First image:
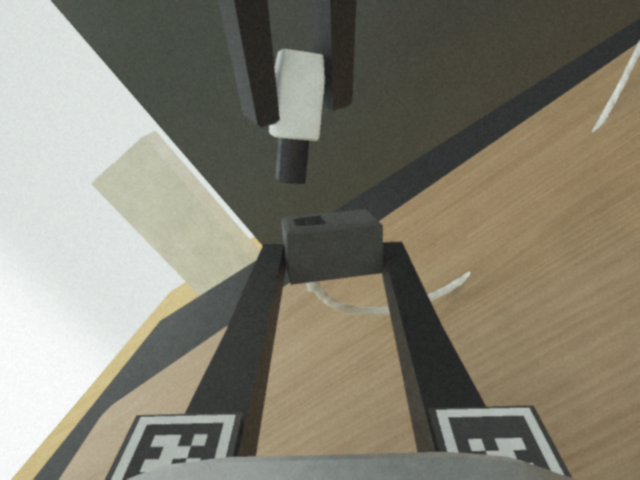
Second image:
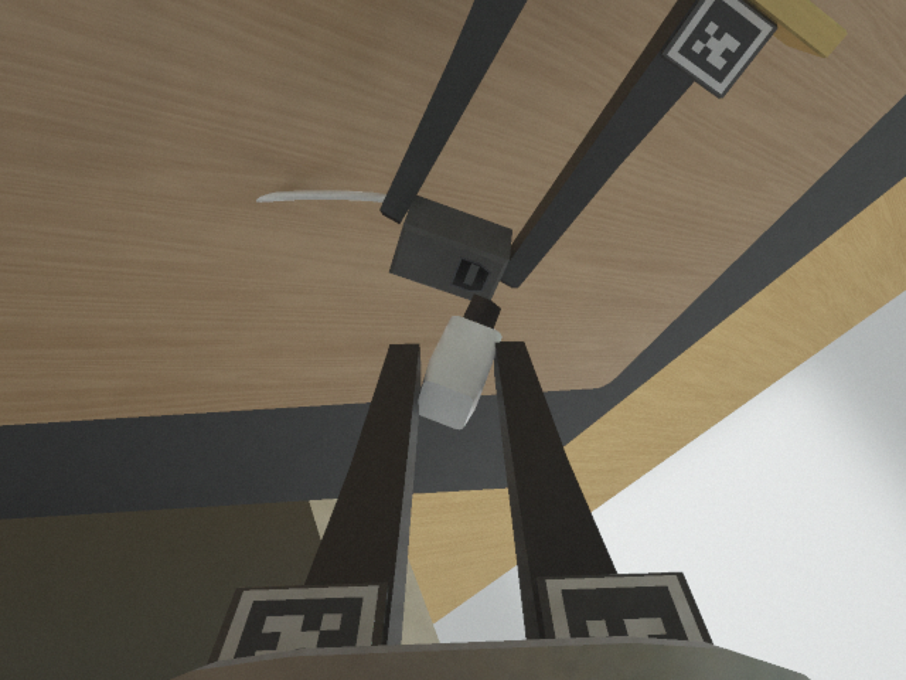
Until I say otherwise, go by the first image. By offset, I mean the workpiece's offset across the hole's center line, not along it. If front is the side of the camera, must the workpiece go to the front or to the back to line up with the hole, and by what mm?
To the back, 1 mm.
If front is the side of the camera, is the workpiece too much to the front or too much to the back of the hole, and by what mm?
Too much to the front, 1 mm.
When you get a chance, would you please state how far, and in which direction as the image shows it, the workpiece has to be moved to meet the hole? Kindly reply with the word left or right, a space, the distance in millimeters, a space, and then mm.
right 5 mm
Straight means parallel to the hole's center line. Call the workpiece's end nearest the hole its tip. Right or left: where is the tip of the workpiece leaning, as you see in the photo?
left
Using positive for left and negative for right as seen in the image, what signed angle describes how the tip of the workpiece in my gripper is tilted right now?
9°
